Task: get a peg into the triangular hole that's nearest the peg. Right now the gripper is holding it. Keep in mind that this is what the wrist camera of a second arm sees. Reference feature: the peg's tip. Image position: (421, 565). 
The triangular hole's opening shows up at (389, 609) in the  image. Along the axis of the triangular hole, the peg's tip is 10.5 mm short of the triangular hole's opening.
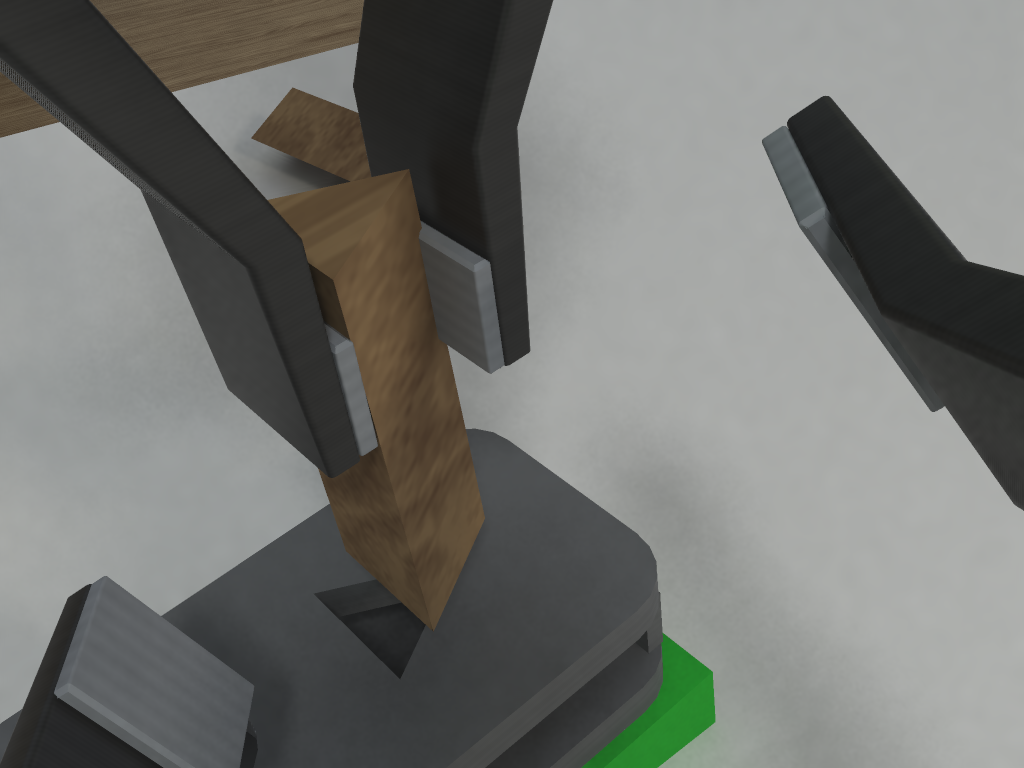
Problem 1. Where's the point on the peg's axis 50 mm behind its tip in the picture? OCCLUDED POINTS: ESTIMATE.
(335, 258)
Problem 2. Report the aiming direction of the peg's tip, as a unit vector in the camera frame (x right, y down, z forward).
[0.13, 0.73, 0.67]
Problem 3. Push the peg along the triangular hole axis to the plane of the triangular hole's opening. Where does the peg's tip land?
(434, 615)
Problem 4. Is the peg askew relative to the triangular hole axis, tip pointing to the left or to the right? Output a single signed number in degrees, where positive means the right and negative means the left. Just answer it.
1
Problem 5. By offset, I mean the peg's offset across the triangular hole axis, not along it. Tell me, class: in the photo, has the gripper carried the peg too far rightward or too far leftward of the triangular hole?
It has carried it too far rightward.
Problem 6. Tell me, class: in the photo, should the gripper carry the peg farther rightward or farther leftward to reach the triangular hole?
It should carry it farther leftward.
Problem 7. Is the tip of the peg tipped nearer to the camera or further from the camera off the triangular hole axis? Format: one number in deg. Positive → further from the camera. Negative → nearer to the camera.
0
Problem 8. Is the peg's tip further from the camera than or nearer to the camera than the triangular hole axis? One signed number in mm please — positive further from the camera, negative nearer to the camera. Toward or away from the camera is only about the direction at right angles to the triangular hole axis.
-3
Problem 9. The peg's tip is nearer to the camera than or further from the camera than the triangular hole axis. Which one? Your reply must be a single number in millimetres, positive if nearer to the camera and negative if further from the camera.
3
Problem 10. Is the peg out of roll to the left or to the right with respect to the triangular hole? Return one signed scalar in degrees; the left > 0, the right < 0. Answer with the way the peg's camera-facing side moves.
0
